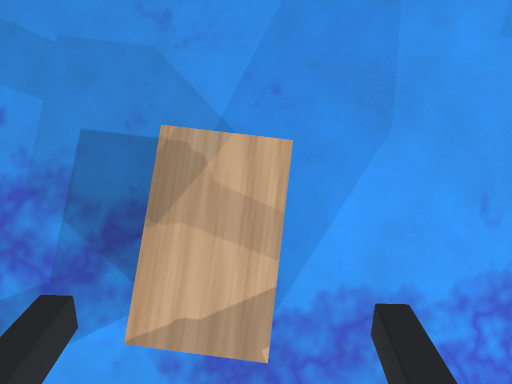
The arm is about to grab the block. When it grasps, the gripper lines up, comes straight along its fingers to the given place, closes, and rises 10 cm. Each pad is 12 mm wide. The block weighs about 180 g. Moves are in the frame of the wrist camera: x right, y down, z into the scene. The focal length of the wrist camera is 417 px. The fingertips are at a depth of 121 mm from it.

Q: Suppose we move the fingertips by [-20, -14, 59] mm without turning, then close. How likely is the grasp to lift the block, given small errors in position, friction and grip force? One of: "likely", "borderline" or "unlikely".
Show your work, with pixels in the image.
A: Open fingertips: [88, 241] and [287, 246]
Their height above the table: 44 mm
Way in: clear.
The fingers overlap it by 41 mm from their tips.
Width at the pads: 50 mm
Once gripped, the pads press on it head-on.
Weight: about 180 g
Center of mass: [221, 243]
The pads can hold that.
Answer: likely

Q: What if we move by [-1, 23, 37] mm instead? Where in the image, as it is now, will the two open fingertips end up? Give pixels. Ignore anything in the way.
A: [114, 345] and [341, 351]

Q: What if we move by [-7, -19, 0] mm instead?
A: [53, 245] and [349, 252]

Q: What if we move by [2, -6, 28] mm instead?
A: [115, 274] and [356, 280]

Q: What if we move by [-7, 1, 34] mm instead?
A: [96, 289] and [328, 295]

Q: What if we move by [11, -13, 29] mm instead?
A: [140, 254] and [379, 260]

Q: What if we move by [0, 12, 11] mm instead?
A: [91, 338] and [362, 345]

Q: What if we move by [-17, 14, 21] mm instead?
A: [52, 335] and [304, 342]
